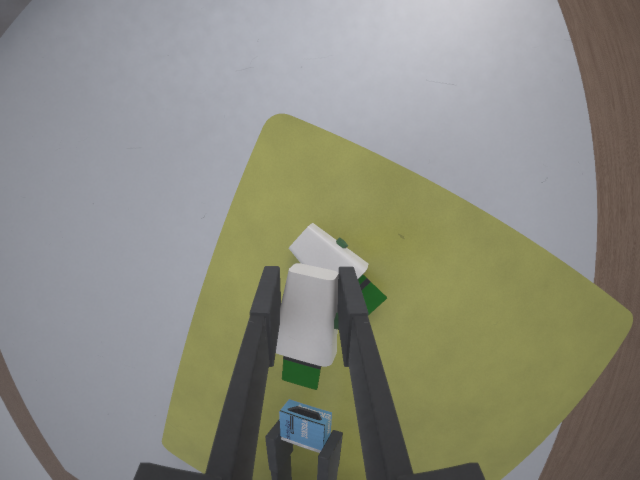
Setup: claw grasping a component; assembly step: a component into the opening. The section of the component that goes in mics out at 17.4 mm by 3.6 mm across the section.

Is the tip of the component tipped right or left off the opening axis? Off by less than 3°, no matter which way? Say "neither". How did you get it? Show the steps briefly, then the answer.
Tip at (300, 383)
50 mm back along its center line: (311, 287)
If it were straight, that would be at (300, 284)
The difference has a component of 11.1 px right
At about 2.56 px/mm, that's 11.1 / 2.56 = 4.3 mm
Its rear end leans asin(4.3 / 50) = 5° that way, so its tip points left
Answer: Left
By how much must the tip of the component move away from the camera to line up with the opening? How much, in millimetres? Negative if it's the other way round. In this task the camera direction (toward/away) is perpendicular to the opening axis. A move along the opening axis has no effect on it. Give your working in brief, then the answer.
Tip at (300, 383), opening at (305, 412)
Gap along the axis ≈ 25.7 mm
Pushed straight in, it lands at (300, 420)
Its miss has a component of 7.9 px towards the camera
Scale that way ≈ 1.32 px/mm
Offset = 7.9 / 1.32 = 6.0 mm
Answer: 6.0
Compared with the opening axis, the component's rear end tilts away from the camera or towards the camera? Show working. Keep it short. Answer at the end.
Tip at (300, 383)
50 mm back along its center line: (311, 287)
If it were straight, that would be at (300, 284)
The difference has a component of 2.6 px towards the camera
At about 0.95 px/mm, that's 2.6 / 0.95 = 2.7 mm
Its rear end leans asin(2.7 / 50) = 3° that way, so its tip points away from the camera
Answer: Towards
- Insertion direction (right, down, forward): [-0.03, 0.97, 0.23]
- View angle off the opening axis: 45°
